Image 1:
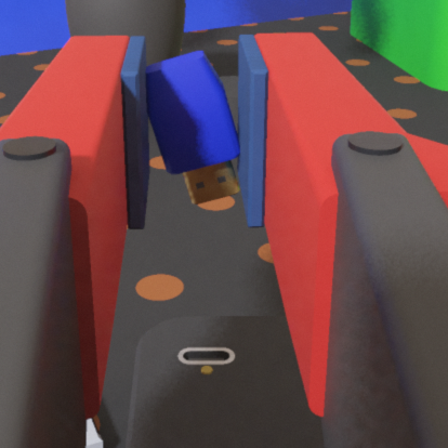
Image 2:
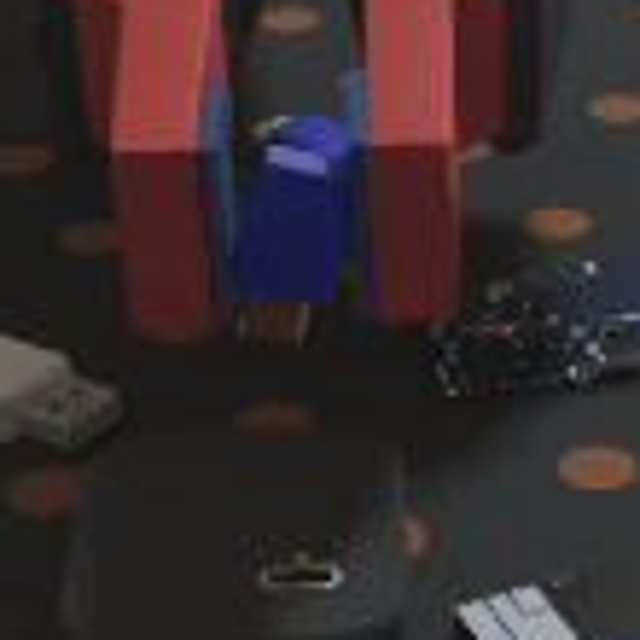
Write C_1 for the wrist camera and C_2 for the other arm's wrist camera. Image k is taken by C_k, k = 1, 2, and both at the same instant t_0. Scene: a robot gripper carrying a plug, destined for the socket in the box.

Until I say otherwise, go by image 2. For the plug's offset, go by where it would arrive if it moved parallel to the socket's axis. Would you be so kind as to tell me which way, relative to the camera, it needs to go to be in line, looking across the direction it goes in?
Toward the camera
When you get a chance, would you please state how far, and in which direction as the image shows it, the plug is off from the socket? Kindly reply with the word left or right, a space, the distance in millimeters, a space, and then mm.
left 1.4 mm
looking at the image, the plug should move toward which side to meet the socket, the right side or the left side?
the right side
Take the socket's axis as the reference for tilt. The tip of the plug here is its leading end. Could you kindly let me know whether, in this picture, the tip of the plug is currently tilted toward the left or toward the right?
The tip is tilted toward the left.
